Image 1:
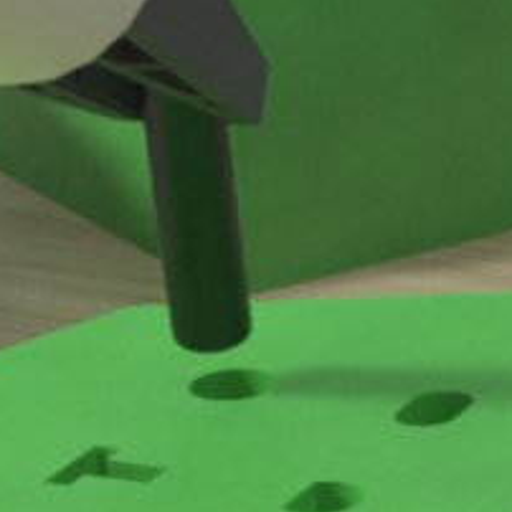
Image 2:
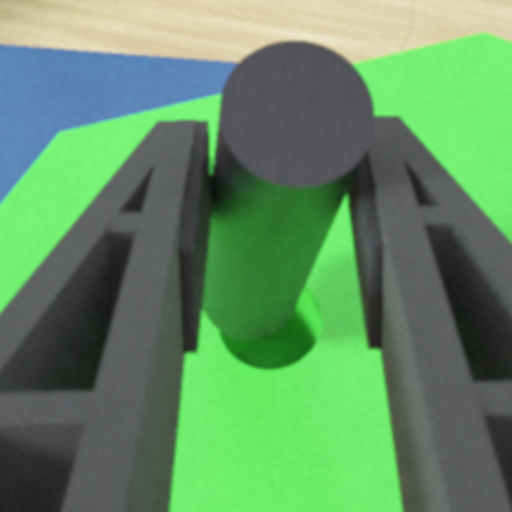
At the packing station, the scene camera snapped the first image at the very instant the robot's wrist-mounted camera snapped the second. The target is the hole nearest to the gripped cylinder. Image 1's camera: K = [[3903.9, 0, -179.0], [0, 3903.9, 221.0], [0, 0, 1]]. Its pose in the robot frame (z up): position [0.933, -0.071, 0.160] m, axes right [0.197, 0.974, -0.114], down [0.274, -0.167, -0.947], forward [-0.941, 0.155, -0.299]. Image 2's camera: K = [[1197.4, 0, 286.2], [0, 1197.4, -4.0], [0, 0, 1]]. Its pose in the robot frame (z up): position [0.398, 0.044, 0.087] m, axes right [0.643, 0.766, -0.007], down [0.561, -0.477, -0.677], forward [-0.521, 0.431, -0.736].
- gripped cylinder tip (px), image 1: (211, 328)
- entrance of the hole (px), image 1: (233, 384)
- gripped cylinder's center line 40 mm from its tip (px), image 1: (187, 132)
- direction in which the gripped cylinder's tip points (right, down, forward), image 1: [0.16, 0.81, 0.56]
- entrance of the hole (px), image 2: (269, 320)
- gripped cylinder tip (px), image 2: (248, 289)
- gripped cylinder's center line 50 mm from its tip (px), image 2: (279, 178)
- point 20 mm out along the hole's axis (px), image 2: (267, 248)
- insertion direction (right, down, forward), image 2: [0.01, 0.68, 0.74]
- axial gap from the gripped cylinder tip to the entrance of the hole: 10.1 mm
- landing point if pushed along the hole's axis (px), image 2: (250, 324)
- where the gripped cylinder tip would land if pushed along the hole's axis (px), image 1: (217, 384)
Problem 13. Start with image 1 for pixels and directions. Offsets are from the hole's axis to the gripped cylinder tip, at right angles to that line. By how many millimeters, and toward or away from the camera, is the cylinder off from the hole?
0.6 mm away from the camera.
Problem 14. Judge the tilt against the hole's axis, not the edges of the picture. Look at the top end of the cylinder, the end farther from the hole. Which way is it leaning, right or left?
Left
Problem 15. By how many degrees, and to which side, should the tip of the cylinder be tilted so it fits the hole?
2° to the left
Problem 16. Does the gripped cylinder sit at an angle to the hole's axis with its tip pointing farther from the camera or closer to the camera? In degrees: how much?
farther, 17 degrees
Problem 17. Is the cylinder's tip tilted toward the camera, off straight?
No.
